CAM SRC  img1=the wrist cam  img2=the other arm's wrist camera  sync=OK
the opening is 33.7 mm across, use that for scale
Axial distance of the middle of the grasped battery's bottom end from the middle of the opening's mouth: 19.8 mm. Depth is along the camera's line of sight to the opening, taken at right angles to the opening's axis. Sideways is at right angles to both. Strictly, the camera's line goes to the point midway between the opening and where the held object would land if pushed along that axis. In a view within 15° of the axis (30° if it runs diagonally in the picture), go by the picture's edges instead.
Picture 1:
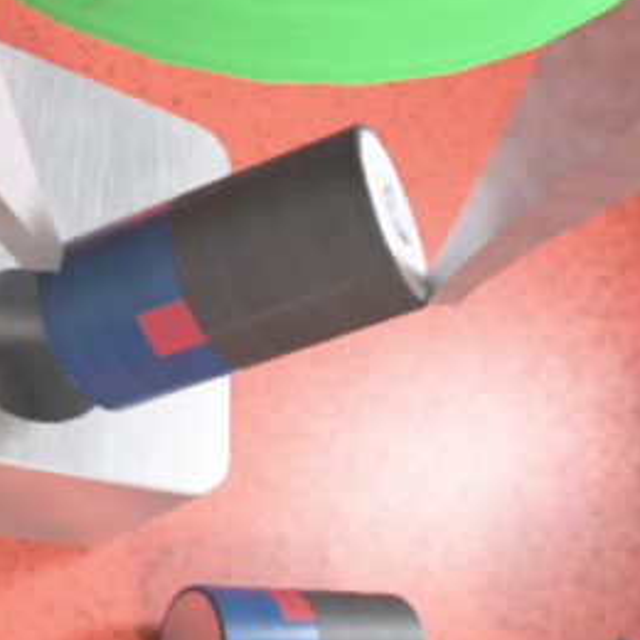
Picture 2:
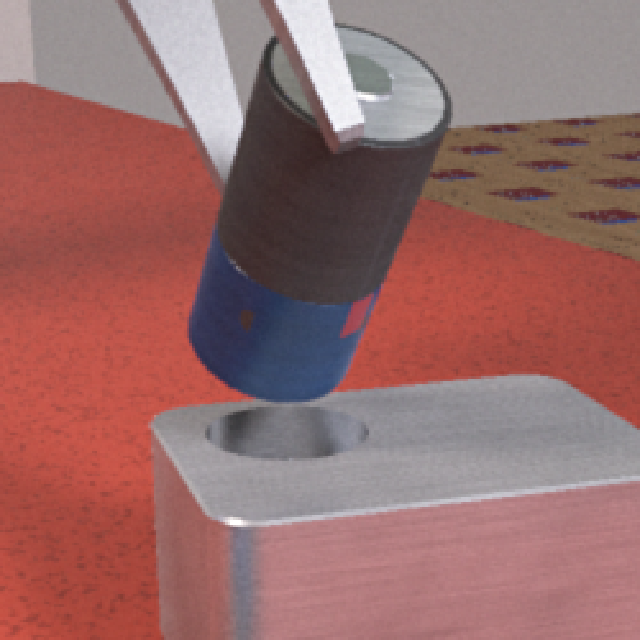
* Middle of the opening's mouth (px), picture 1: (39, 344)
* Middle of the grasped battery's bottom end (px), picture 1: (92, 328)
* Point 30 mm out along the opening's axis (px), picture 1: (103, 280)
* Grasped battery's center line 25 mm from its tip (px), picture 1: (210, 284)
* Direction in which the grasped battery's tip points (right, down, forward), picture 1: [-0.92, 0.30, 0.26]
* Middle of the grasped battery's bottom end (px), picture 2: (269, 343)
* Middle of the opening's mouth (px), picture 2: (287, 431)
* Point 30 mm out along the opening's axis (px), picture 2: (286, 287)
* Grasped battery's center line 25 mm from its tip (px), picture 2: (302, 247)
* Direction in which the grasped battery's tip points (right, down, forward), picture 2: [-0.27, 0.59, 0.76]
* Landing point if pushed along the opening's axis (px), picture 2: (270, 437)
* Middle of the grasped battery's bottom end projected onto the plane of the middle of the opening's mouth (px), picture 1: (50, 366)

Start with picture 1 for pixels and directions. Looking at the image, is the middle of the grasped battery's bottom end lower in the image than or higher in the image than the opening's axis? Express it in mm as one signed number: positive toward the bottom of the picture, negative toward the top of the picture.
4.7

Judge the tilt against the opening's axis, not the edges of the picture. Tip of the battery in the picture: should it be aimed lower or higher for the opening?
lower

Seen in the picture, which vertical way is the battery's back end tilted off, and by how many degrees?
Down, 20°

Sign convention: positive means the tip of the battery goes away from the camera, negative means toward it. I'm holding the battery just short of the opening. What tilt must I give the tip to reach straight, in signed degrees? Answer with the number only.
25

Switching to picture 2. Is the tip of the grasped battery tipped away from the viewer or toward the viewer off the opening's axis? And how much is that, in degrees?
28 degrees away

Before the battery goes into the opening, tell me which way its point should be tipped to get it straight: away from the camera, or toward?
Toward

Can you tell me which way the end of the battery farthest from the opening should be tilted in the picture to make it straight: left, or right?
Left

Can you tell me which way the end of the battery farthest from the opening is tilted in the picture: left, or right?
Right
